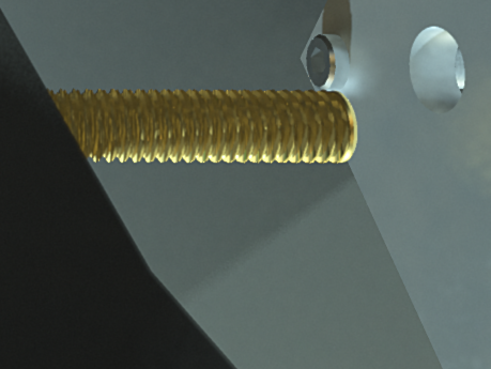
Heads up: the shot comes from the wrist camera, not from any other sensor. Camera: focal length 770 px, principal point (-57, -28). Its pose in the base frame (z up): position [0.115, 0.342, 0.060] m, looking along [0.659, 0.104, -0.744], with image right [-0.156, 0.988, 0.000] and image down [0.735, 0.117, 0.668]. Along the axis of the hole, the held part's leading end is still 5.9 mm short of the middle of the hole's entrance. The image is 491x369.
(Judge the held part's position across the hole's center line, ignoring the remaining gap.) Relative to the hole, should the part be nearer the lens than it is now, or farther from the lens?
Nearer

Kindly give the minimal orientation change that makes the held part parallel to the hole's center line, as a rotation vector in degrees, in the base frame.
[0, 0, 0]

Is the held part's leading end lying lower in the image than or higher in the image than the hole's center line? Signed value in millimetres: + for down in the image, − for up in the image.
4.5

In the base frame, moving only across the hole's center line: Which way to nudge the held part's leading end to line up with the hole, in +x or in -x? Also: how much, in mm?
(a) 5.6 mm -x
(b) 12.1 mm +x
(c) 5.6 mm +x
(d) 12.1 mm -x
a

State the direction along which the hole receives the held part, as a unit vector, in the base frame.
[-0.15, 0.99, 0.00]
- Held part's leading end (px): (339, 126)
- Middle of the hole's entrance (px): (435, 69)
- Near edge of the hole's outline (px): (464, 68)
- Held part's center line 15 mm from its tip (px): (155, 125)
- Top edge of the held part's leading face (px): (336, 90)
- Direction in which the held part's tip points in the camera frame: [1.00, 0.01, 0.00]
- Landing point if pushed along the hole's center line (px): (412, 126)
